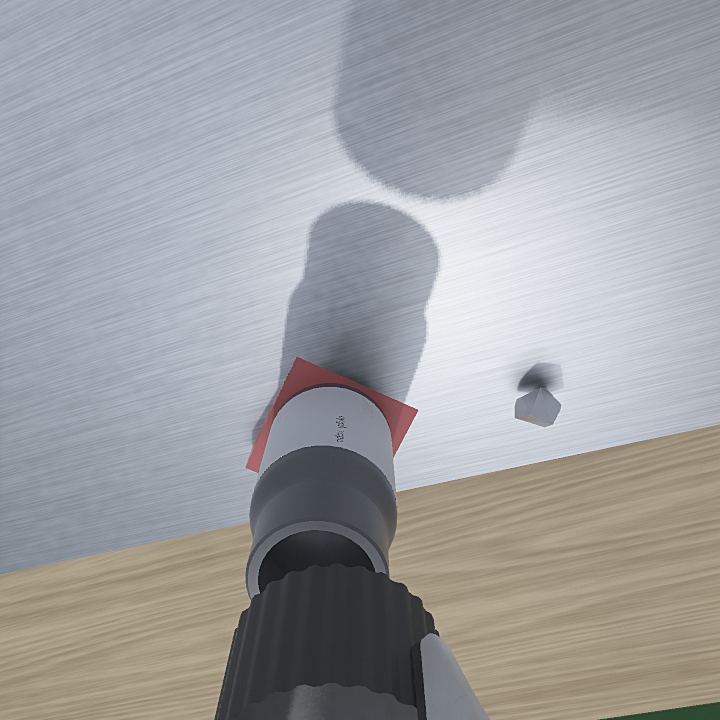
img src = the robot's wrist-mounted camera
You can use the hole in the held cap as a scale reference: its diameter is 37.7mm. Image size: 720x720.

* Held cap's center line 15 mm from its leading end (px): [334, 708]
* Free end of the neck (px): [317, 582]
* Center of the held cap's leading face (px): [336, 651]
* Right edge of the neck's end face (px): [386, 586]

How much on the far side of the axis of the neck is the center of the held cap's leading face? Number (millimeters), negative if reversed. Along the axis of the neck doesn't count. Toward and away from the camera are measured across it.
-6.8

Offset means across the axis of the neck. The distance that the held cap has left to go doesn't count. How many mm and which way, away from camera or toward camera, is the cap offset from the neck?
6.8 mm toward the camera.
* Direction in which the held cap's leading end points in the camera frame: [0.00, -0.34, 0.94]
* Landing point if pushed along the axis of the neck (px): [341, 560]

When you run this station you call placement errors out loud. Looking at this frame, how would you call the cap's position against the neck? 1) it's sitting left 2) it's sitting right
2

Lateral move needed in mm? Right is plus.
-5.4 mm

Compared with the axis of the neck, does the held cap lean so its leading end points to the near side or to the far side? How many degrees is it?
Near side, 1°

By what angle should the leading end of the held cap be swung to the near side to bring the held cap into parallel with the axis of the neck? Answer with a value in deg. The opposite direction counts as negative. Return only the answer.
-1
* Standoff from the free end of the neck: 33.2 mm
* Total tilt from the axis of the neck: 1°
